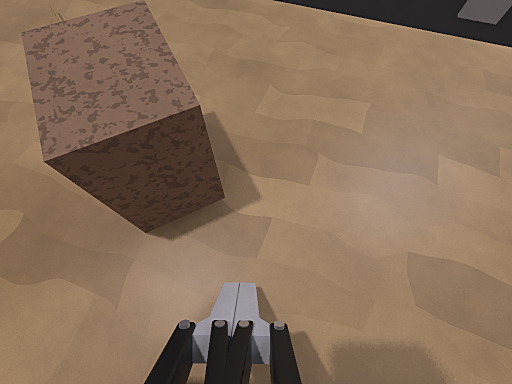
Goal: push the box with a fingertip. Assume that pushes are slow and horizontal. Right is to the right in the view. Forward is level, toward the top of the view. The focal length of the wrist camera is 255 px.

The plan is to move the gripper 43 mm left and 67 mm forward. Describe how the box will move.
It slides along with almost no turn.

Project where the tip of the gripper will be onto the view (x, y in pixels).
(182, 193)

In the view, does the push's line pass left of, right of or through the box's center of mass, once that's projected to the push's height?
Through it
